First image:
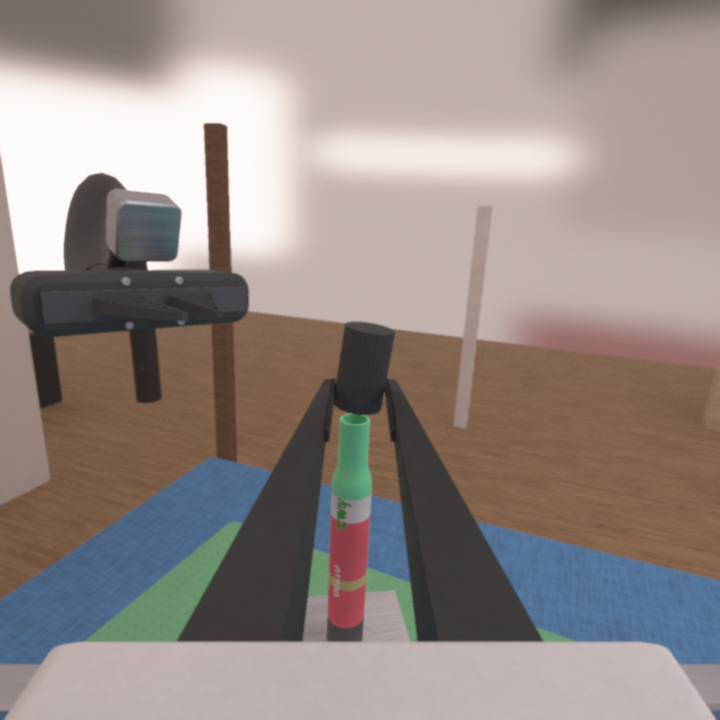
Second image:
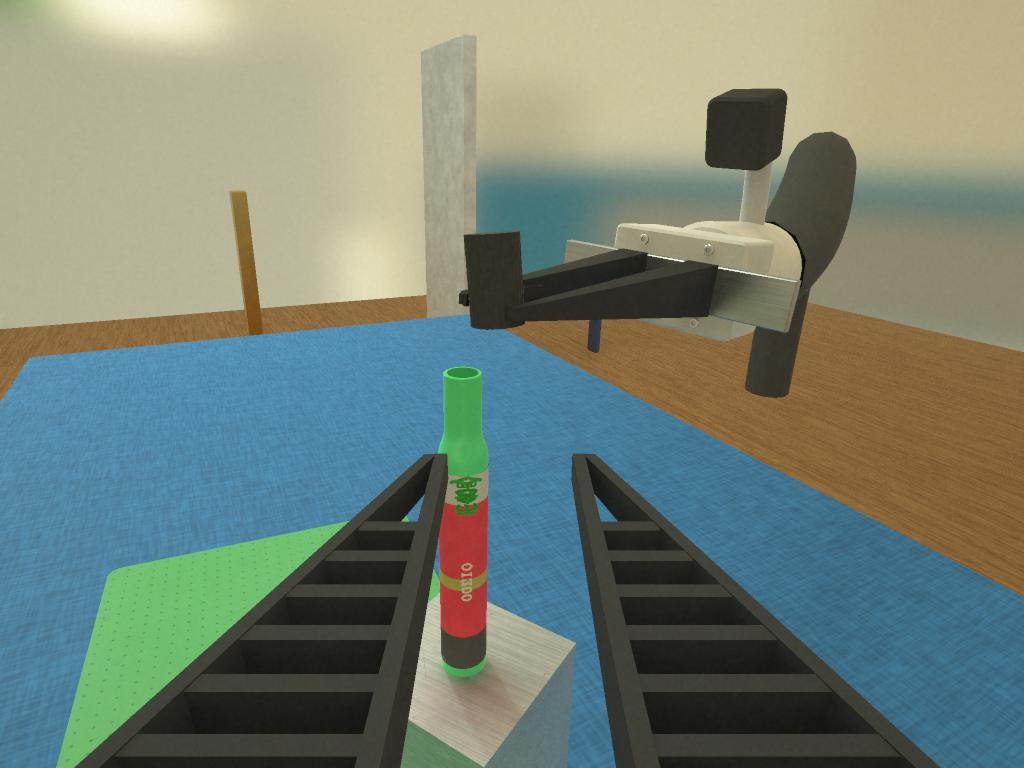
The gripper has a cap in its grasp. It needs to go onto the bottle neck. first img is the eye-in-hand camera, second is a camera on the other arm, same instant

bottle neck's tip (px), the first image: (354, 419)
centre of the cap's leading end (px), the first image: (356, 405)
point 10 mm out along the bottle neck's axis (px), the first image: (355, 396)
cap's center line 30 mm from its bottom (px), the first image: (370, 328)
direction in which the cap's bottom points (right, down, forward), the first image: [-0.16, 0.95, 0.28]
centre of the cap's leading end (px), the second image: (498, 324)
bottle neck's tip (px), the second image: (462, 372)
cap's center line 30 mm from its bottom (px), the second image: (491, 233)
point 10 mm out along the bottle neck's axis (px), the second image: (462, 343)
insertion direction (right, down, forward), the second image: [-0.02, 0.94, 0.34]
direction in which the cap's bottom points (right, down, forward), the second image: [0.06, 0.96, 0.27]
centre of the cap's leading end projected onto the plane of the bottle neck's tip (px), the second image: (497, 361)
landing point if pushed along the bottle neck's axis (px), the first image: (355, 436)

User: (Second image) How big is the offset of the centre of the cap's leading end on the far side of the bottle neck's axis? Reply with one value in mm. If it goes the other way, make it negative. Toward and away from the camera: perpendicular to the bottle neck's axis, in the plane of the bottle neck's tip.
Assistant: 12.6

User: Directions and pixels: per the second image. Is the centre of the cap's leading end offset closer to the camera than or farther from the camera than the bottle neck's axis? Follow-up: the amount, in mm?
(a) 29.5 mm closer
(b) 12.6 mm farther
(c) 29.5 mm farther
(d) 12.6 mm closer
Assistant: b

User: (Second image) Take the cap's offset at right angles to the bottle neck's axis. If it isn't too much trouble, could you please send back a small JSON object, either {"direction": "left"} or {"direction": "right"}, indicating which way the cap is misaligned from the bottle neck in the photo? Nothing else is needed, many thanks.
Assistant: {"direction": "right"}

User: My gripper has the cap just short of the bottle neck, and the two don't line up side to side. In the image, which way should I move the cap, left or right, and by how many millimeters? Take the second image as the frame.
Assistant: Left, 11.6 mm

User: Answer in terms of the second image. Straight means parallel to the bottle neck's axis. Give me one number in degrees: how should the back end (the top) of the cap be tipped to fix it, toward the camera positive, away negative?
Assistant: +5°

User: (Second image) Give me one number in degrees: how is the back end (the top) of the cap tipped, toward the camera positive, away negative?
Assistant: -5°
